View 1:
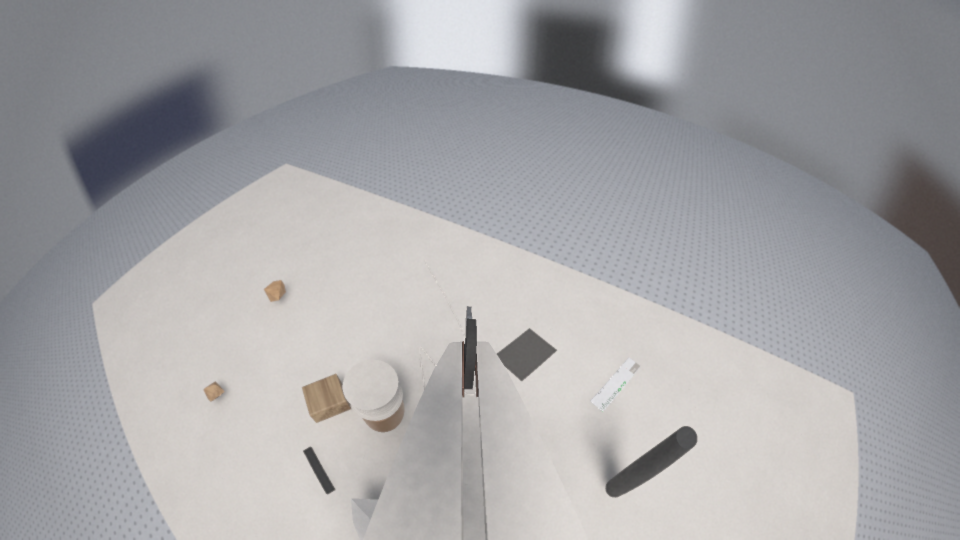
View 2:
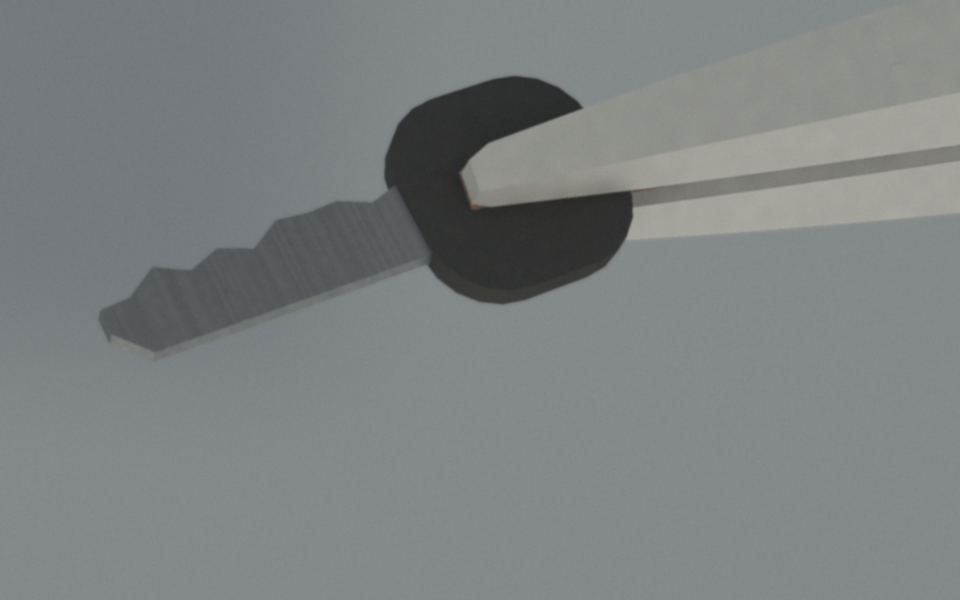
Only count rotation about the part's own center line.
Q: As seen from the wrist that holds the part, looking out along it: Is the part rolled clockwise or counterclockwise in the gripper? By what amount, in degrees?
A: 5 degrees clockwise
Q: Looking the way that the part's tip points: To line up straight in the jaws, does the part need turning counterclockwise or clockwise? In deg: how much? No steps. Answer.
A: 5 degrees counterclockwise
